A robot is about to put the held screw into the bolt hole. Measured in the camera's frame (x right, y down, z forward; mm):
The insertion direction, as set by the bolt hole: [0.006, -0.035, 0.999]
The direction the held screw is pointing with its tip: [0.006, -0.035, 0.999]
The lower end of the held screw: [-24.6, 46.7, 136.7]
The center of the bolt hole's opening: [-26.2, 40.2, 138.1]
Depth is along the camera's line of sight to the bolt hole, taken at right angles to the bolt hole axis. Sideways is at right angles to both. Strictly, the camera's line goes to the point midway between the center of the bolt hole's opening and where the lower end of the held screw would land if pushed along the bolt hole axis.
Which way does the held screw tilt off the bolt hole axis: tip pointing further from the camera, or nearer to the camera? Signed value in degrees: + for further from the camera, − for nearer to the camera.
0

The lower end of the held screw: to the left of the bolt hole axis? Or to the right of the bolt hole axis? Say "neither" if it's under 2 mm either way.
Right

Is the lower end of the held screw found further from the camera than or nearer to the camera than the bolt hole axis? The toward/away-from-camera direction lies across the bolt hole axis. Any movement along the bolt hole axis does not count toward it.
Further
